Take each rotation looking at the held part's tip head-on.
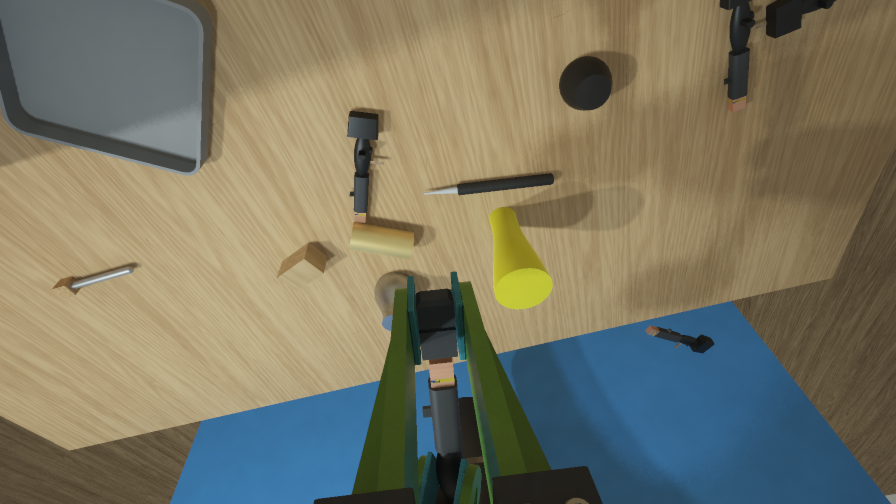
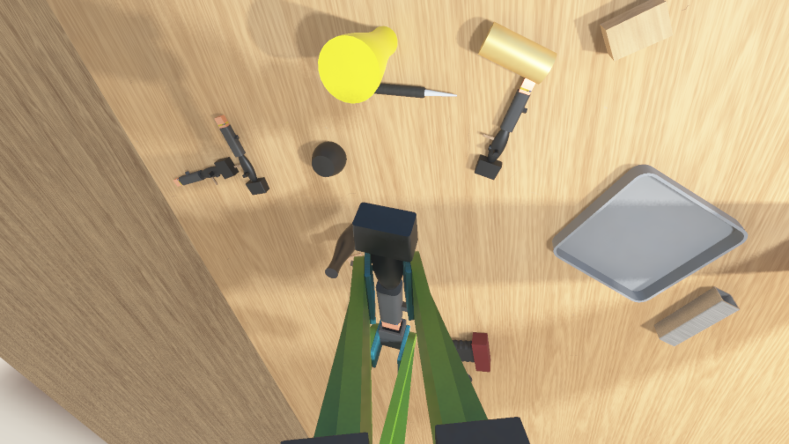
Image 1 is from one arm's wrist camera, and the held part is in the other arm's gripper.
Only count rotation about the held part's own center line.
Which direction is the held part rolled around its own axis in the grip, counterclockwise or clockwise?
Counterclockwise
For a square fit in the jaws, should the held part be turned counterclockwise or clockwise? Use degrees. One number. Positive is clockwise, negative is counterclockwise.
20
